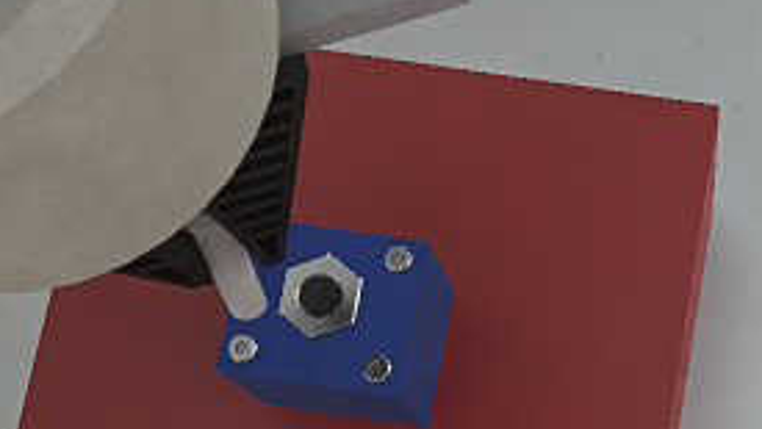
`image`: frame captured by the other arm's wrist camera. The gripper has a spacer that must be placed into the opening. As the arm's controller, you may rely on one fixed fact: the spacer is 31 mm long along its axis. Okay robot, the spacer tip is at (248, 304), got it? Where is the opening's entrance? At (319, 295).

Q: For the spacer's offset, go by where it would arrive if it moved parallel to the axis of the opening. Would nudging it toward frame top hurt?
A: No
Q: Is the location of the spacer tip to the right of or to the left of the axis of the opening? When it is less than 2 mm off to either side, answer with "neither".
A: left
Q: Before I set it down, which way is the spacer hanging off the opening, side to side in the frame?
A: Left
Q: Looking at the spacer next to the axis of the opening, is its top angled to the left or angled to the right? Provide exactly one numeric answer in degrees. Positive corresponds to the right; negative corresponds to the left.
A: 4
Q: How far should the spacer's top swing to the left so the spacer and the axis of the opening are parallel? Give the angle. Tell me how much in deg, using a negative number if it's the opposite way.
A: 4
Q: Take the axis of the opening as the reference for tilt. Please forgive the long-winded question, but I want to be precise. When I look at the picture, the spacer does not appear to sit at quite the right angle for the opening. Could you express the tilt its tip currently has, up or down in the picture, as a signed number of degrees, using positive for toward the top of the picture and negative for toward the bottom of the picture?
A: -17°
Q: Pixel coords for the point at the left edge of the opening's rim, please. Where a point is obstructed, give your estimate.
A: (297, 295)
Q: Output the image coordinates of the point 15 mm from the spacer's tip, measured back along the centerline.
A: (228, 260)
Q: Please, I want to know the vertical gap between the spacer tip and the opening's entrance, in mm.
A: 7.8
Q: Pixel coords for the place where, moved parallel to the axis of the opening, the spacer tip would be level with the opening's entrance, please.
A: (261, 316)
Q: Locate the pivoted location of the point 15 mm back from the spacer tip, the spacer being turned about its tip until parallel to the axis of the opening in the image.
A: (220, 280)
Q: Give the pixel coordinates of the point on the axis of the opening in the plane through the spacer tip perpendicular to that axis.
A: (308, 282)
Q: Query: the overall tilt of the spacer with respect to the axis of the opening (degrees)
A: 18
